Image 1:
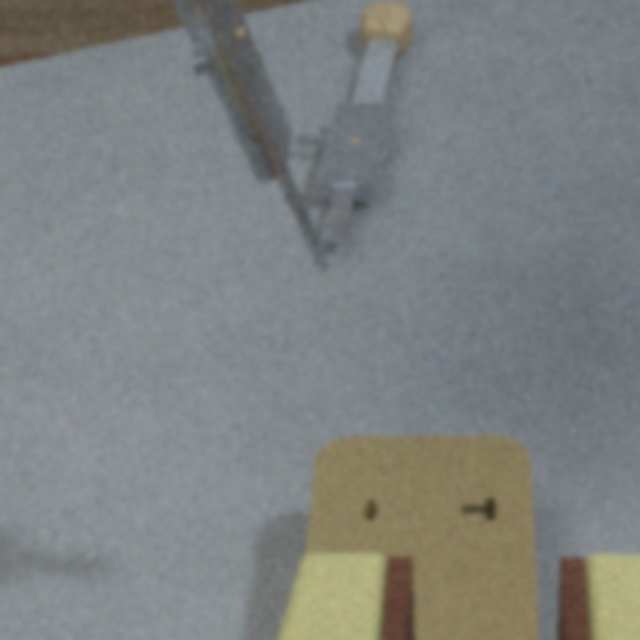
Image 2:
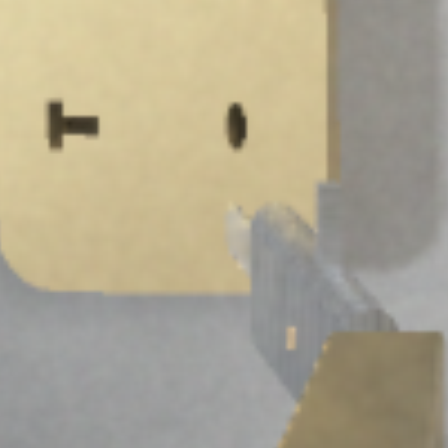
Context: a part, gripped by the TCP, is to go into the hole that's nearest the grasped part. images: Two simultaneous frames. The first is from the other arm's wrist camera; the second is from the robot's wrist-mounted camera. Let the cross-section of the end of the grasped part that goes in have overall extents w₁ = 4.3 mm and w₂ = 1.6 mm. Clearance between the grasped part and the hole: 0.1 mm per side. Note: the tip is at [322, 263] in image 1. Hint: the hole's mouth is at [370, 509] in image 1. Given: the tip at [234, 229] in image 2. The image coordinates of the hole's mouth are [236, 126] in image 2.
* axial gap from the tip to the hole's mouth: 41.1 mm

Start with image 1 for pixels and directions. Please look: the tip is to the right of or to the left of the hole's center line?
left

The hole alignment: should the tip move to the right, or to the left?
right
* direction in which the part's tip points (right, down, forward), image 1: [0.29, 0.67, 0.68]
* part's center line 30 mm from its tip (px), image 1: [223, 39]

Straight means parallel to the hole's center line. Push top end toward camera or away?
toward

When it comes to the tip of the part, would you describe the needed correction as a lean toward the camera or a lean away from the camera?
Away
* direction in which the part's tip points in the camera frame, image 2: [-0.27, -0.31, 0.91]
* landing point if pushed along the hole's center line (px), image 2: [276, 119]
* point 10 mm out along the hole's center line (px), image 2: [225, 150]
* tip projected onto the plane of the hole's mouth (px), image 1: [343, 513]
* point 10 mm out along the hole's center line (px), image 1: [366, 455]

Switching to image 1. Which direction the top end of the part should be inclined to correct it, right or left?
It should be inclined to the right.

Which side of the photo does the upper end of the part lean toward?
The left.

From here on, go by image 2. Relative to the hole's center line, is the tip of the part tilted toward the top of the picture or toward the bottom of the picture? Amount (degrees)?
up, 1 degree
